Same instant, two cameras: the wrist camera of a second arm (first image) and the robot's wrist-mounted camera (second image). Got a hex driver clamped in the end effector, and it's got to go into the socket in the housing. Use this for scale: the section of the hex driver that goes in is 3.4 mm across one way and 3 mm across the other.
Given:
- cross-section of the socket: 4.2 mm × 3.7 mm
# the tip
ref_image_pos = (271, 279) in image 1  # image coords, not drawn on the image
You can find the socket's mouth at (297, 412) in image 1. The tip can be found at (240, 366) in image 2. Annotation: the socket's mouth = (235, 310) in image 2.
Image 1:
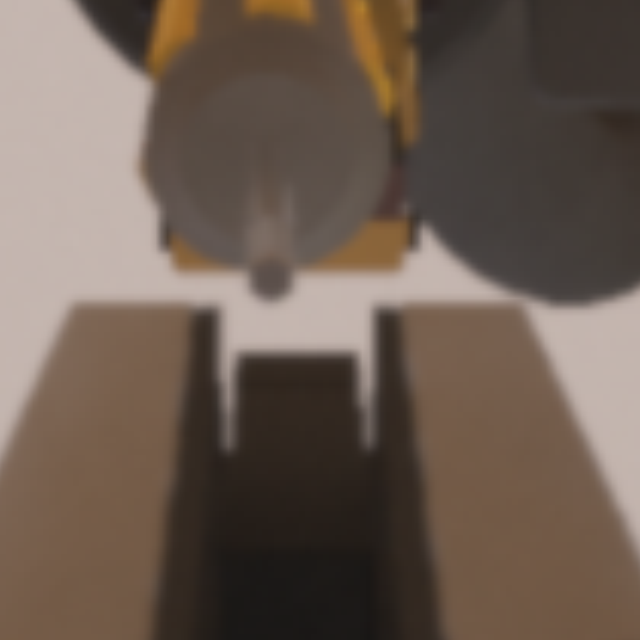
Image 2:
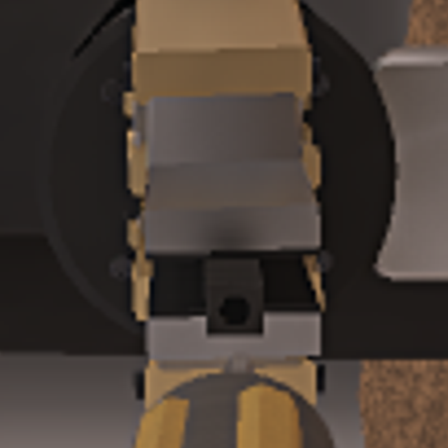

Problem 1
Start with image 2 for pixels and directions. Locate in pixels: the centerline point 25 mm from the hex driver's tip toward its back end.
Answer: (235, 431)

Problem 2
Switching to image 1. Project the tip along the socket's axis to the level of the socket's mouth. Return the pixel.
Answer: (267, 414)

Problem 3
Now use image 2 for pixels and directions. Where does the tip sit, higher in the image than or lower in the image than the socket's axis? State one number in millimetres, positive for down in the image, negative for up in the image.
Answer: 2

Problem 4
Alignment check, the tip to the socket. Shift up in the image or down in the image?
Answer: Up

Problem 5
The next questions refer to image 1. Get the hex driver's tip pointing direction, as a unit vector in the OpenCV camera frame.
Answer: [0.01, 0.15, -0.99]

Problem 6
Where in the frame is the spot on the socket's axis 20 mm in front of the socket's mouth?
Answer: (296, 294)

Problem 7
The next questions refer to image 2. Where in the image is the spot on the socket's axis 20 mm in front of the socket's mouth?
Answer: (239, 346)

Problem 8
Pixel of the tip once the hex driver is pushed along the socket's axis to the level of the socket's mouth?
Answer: (234, 323)

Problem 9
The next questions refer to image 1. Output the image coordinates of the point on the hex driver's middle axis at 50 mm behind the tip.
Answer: (264, 120)

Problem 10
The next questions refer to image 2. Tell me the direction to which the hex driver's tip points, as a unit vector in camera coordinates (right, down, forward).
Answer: [0.08, -0.24, 0.97]

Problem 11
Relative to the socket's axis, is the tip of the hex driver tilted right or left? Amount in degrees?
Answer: Right, 3°
